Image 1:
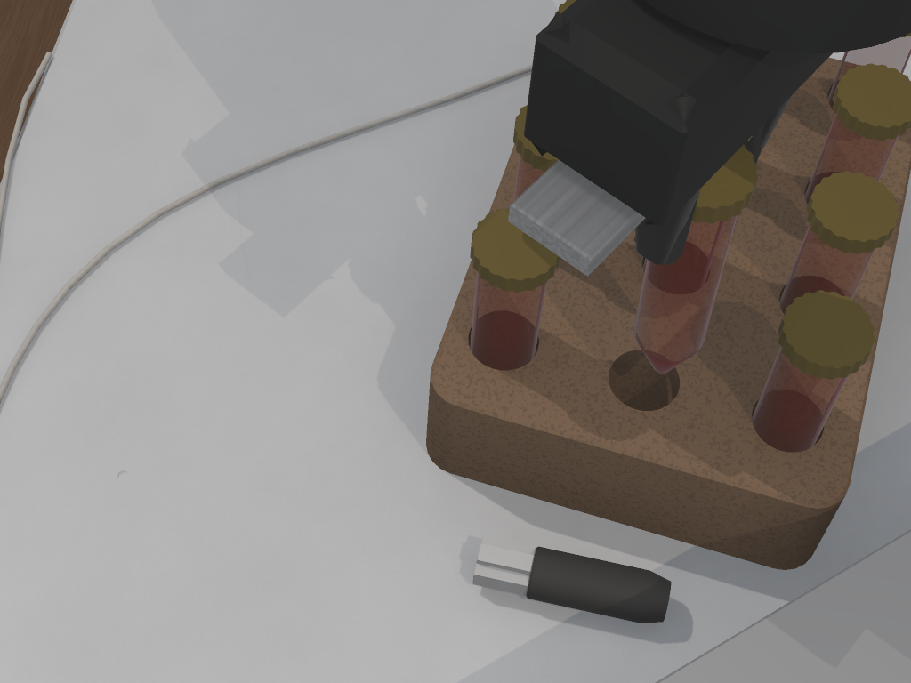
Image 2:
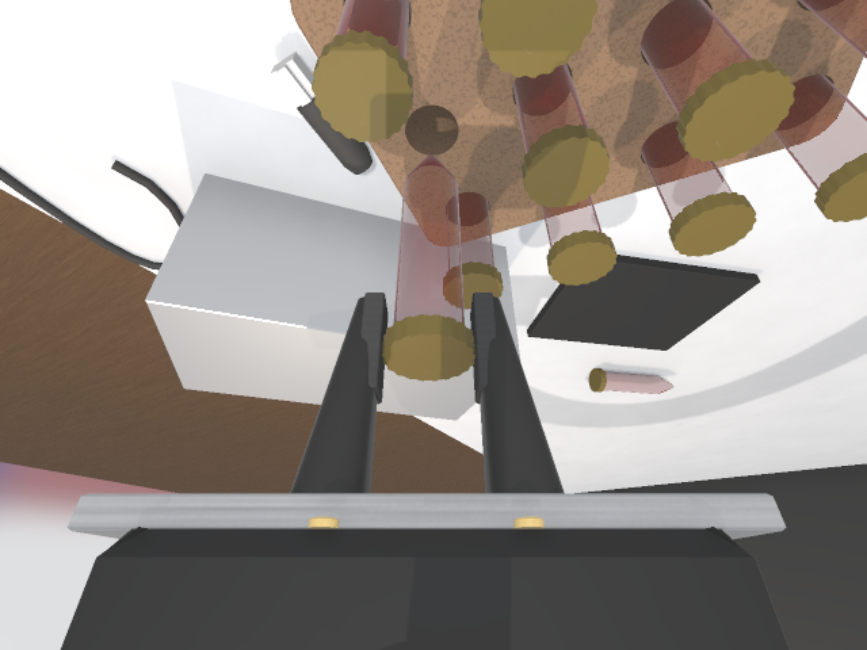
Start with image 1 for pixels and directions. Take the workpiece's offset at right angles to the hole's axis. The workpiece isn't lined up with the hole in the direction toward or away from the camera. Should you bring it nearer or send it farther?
Farther
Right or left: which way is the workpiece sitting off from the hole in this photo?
right
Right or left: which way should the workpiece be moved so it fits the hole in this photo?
left
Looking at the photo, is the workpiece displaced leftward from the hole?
No
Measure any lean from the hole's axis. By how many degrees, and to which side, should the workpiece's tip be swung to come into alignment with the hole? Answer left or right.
2 degrees, left
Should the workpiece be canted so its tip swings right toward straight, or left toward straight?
Left
